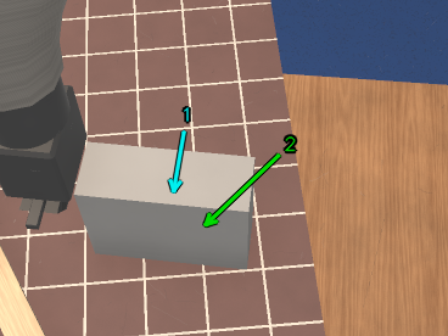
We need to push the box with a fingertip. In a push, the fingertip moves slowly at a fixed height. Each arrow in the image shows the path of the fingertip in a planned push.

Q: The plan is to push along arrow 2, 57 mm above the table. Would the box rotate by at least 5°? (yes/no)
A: yes
